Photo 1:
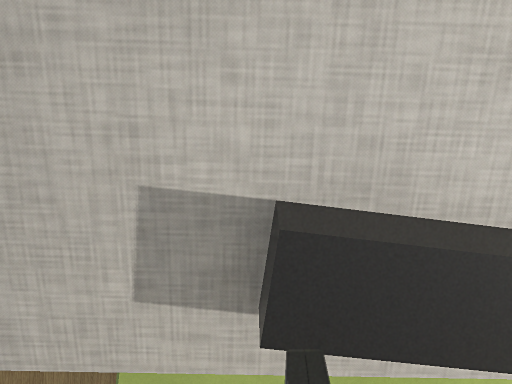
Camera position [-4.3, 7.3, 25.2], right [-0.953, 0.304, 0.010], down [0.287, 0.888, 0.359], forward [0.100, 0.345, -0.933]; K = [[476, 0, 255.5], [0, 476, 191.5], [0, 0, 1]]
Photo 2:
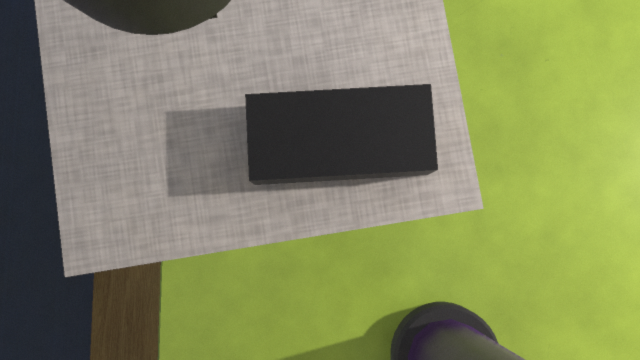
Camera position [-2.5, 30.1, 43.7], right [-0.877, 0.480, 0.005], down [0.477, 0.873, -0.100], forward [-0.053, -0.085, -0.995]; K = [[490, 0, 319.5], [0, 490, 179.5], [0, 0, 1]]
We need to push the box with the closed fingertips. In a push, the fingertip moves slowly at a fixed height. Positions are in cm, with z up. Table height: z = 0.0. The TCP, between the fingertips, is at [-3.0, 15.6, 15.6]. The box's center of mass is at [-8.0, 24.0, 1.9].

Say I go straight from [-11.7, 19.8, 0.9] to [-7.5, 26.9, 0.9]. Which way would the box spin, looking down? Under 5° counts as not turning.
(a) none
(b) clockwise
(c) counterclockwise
b
